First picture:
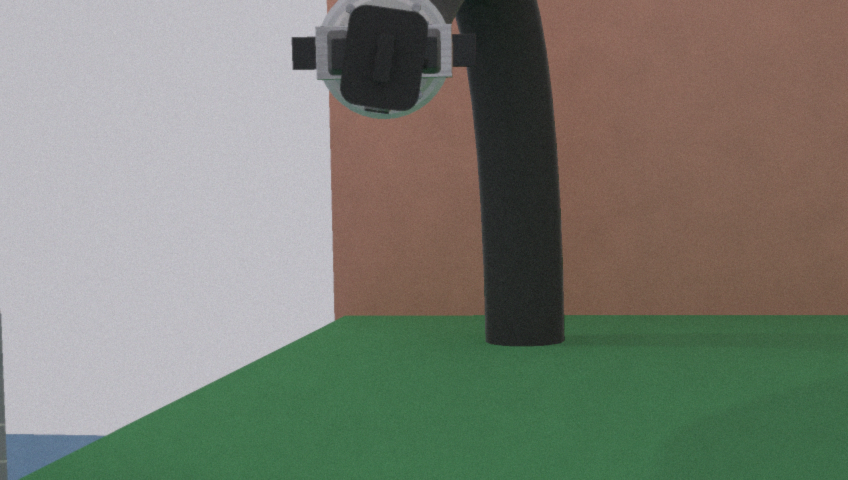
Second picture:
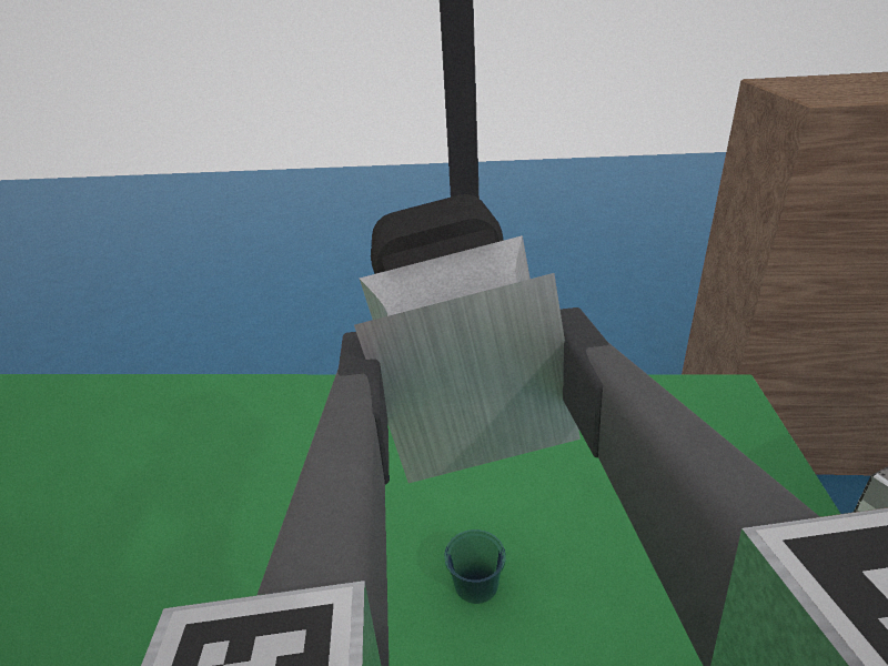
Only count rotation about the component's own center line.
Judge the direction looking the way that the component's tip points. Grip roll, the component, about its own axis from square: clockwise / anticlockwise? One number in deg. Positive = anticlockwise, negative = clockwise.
9

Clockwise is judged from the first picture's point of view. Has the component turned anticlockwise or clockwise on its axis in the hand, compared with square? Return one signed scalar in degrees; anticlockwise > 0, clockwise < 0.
-9

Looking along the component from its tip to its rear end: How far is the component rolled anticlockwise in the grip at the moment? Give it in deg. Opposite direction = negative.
-9
